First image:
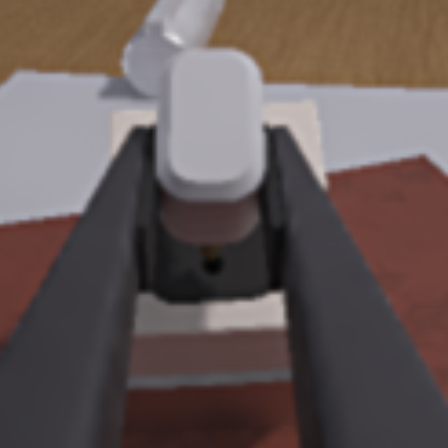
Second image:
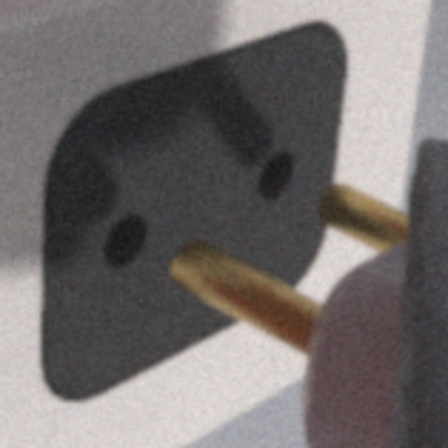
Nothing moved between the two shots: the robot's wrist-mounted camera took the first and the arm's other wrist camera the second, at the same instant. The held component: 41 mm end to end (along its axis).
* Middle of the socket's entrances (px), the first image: (210, 225)
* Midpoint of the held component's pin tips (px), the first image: (209, 210)
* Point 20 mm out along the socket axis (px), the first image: (209, 184)
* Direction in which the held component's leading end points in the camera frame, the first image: [0.00, 0.61, 0.79]
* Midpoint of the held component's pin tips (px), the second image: (261, 229)
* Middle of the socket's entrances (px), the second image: (204, 206)
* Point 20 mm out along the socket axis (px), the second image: (383, 298)
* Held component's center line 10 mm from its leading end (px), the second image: (350, 275)
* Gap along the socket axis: 5.8 mm
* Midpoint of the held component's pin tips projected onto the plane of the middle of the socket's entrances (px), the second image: (212, 203)
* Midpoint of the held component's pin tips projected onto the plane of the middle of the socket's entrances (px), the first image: (210, 221)

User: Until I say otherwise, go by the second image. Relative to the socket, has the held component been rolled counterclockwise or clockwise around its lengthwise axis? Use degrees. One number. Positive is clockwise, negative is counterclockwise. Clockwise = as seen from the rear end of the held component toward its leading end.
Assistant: 3.1

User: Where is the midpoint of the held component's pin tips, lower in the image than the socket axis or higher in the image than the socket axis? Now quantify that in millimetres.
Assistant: 0.5 mm higher
